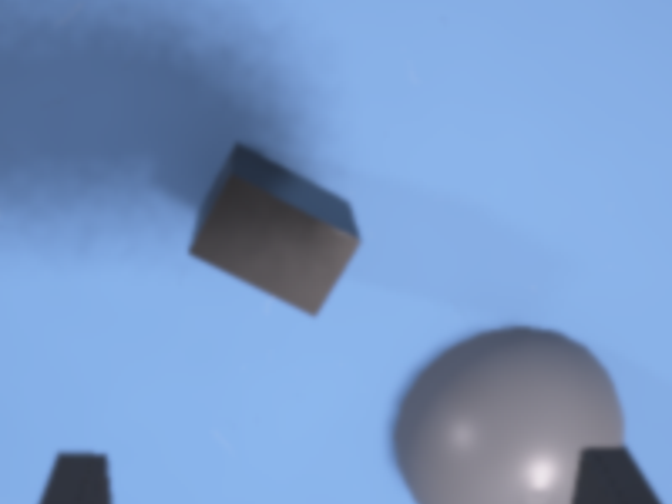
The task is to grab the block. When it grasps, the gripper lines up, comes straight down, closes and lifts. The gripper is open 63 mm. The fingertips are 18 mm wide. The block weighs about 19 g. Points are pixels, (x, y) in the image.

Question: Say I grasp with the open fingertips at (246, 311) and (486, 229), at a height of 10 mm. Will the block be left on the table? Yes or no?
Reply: Yes
